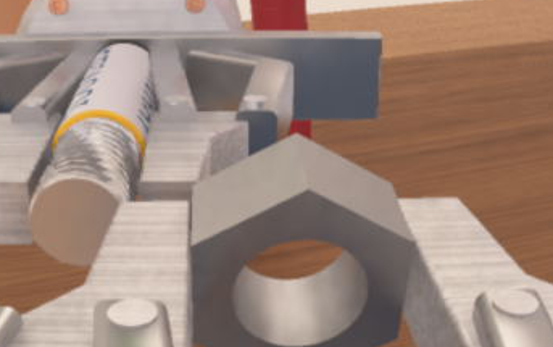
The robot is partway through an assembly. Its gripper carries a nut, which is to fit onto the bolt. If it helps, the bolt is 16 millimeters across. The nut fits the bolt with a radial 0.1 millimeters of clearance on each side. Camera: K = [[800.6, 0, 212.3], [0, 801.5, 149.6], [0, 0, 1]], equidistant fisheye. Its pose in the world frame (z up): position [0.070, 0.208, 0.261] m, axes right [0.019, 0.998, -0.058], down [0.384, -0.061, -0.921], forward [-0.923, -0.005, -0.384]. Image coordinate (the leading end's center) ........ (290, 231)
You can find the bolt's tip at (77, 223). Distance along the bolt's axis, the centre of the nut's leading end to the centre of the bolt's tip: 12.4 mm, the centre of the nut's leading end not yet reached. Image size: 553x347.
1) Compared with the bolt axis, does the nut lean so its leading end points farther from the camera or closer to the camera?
Closer
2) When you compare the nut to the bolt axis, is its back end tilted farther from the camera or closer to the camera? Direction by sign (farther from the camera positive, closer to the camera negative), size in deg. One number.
7
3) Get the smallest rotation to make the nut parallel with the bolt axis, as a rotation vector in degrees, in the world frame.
[0, -7, 1]
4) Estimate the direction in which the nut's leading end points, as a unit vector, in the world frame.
[-0.99, 0.02, 0.10]
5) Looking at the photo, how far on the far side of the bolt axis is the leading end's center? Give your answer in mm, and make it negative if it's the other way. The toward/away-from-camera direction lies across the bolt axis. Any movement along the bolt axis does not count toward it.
-6.9
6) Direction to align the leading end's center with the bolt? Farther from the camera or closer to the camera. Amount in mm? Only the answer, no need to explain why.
Farther, 6.9 mm
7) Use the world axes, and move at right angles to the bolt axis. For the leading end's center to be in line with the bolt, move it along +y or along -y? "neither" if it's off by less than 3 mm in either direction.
-y
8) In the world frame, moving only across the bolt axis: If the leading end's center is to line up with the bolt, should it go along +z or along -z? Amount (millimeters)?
-z, 3.0 mm
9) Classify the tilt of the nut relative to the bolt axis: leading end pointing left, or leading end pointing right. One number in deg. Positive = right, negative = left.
0
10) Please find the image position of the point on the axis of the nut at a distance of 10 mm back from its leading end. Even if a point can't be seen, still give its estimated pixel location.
(297, 277)
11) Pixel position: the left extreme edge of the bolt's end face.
(30, 219)
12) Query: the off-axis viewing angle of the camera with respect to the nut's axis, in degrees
35 degrees
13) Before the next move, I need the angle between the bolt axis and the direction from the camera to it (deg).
28 degrees
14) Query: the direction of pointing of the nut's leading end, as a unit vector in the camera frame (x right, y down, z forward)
[-0.01, -0.48, 0.88]
